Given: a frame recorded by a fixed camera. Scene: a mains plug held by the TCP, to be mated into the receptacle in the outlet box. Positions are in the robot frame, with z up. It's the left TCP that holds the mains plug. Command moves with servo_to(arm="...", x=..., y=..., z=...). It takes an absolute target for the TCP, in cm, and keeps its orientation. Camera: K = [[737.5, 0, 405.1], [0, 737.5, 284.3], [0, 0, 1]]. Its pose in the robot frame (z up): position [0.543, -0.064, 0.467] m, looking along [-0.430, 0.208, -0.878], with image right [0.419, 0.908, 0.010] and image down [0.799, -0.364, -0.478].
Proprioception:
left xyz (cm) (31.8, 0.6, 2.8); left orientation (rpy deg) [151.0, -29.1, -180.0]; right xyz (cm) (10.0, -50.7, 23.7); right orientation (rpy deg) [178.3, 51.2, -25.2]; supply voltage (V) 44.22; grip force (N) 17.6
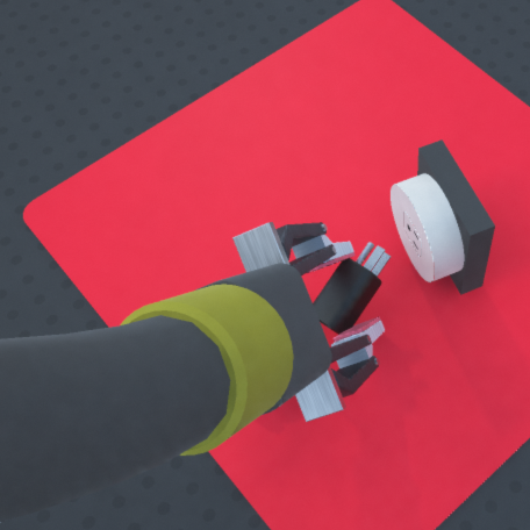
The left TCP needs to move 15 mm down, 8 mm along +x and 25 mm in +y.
servo_to(arm="left", x=32.6, y=3.1, z=1.3)
